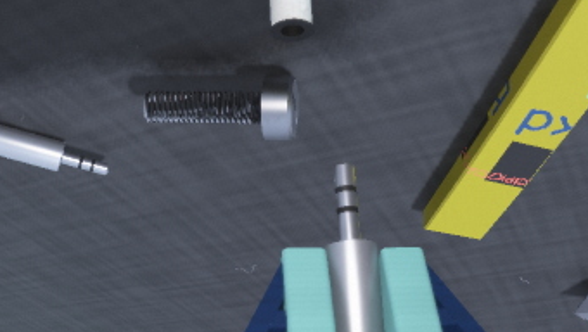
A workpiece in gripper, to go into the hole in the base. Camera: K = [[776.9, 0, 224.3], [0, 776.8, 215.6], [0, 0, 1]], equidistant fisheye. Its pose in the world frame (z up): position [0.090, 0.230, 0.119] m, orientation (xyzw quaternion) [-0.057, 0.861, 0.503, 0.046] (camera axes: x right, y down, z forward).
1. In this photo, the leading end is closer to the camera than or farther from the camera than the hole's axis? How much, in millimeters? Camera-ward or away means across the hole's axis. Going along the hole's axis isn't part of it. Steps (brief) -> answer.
Leading end at (343, 164), hole at (292, 30)
Gap along the axis ≈ 23.6 mm
Pushed straight in, it lands at (332, 41)
Its miss has a component of 13.9 px farther from the camera
Scale that way ≈ 2.91 px/mm
Offset = 13.9 / 2.91 = 4.8 mm
Answer: 4.8 mm farther
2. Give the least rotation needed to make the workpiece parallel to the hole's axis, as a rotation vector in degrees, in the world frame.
[2, 1, 0]
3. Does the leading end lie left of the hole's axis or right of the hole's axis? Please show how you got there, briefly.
Leading end at (343, 164), hole at (292, 30)
Gap along the axis ≈ 23.6 mm
Pushed straight in, it lands at (332, 41)
Its miss has a component of 38.6 px right
Scale that way ≈ 5.69 px/mm
Offset = 38.6 / 5.69 = 6.8 mm
Answer: Right
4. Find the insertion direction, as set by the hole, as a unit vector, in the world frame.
[0.17, -0.19, -0.97]
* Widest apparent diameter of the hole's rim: 23 px
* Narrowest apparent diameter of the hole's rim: 12 px
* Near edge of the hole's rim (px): (291, 24)
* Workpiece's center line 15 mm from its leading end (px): (351, 252)
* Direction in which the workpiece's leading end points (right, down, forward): [-0.04, -0.96, 0.28]
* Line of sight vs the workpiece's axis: 71 deg
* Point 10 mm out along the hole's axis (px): (296, 81)
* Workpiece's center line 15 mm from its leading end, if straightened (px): (349, 251)
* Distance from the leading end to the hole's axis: 8.3 mm
